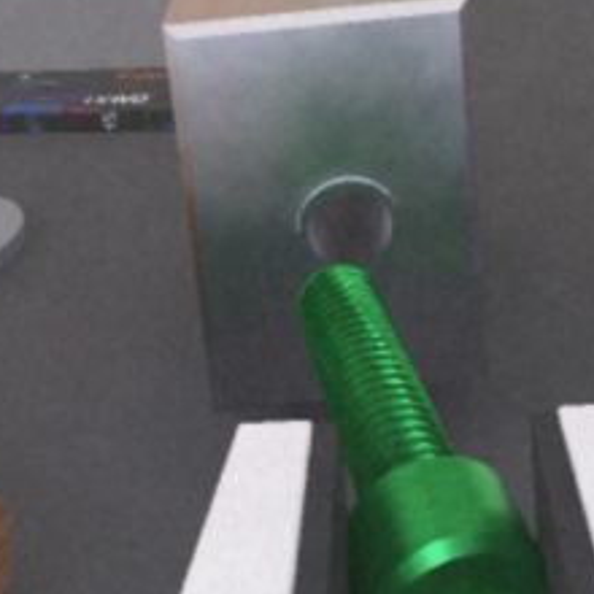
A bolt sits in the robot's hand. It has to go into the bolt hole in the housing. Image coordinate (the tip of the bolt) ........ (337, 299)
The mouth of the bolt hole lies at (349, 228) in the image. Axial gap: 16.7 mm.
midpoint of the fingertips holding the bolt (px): (442, 535)
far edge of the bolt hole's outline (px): (355, 266)
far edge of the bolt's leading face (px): (343, 334)
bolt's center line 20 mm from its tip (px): (379, 406)
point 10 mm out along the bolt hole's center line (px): (356, 264)
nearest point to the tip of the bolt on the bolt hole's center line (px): (361, 291)
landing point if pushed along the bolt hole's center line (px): (328, 236)
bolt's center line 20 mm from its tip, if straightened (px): (352, 402)
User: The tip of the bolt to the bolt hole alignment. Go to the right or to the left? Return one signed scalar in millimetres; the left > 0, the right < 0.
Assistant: -3.0
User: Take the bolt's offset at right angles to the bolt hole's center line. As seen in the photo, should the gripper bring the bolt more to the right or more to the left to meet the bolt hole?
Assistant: It should bring it more to the right.
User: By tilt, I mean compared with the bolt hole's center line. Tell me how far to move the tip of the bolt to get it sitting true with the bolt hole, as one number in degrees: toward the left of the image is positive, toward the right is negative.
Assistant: -8°
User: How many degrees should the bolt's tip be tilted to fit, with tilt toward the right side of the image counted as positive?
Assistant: 8°
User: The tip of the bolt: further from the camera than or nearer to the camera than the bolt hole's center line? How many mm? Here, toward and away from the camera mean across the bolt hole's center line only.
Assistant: further, 0.5 mm
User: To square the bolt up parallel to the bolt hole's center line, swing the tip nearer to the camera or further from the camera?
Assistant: further
